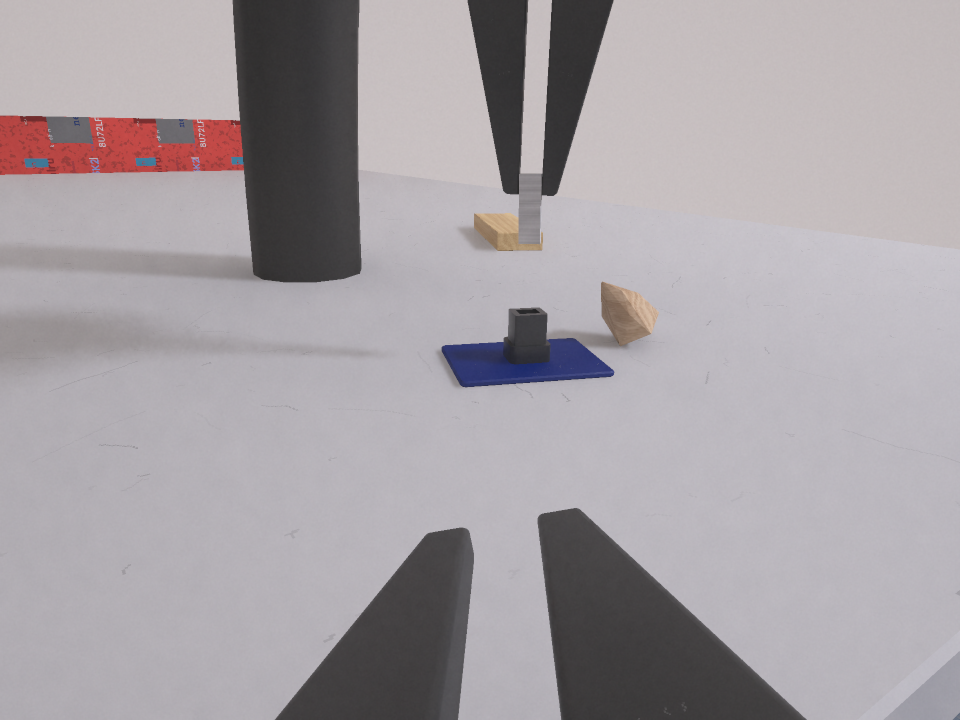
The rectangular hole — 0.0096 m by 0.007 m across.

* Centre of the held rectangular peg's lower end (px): [529, 243]
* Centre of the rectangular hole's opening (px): [527, 311]
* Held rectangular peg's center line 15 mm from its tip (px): [530, 208]
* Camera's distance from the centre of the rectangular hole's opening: 29.7 cm
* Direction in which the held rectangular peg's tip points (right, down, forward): [0.01, 0.95, 0.30]
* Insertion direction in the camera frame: [-0.01, 0.94, 0.33]
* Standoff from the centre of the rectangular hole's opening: 30.6 mm
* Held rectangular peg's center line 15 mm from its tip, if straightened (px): [531, 208]
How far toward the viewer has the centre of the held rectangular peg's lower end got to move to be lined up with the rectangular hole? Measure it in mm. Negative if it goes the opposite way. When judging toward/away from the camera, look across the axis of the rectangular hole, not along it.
1.3
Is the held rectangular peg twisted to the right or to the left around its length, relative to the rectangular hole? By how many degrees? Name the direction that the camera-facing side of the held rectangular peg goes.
21° left
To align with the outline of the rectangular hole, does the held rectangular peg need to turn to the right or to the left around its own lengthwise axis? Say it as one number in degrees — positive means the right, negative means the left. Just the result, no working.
21
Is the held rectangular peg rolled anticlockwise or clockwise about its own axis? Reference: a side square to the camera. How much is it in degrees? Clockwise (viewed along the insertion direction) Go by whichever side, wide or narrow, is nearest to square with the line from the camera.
4° clockwise
